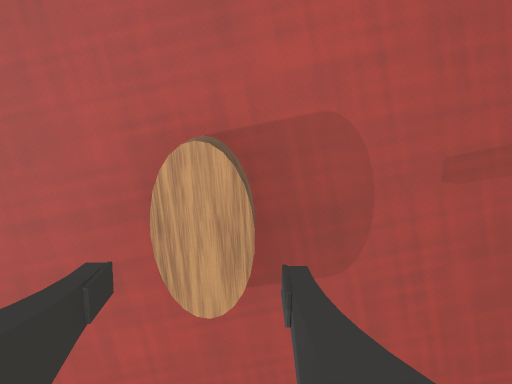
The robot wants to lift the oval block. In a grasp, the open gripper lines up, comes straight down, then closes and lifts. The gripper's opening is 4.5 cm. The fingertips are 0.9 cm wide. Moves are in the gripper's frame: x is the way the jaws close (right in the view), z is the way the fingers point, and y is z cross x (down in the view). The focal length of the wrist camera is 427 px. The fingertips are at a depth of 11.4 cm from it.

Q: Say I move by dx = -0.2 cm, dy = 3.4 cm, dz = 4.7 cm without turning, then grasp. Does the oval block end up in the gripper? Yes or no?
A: No

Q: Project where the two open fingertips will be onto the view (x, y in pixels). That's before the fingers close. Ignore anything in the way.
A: (152, 309) and (266, 311)

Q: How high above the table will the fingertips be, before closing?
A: 0.6 cm
